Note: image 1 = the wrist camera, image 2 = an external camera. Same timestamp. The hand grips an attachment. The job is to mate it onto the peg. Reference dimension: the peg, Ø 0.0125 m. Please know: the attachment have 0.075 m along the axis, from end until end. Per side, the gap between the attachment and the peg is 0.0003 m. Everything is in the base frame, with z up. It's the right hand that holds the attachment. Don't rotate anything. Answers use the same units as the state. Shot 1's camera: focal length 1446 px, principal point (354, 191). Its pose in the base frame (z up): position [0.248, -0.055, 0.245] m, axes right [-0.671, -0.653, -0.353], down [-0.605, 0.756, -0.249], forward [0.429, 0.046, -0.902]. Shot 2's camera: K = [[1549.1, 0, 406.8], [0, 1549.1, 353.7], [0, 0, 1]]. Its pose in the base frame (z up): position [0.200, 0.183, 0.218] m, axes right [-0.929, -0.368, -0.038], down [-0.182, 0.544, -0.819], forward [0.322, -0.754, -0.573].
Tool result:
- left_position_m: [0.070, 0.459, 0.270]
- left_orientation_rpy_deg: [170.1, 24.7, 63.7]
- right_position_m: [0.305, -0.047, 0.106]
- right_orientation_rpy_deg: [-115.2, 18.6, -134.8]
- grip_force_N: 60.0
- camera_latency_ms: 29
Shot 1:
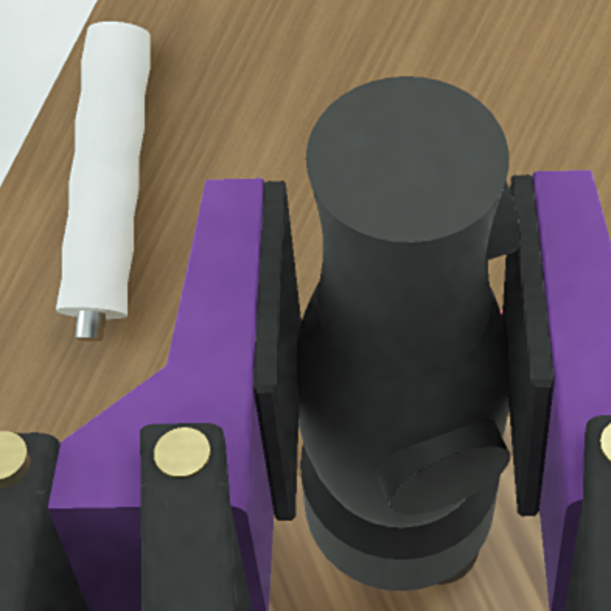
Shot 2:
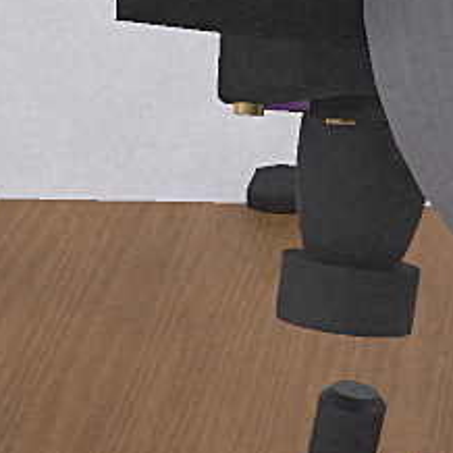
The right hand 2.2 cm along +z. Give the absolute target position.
[0.305, -0.047, 0.128]
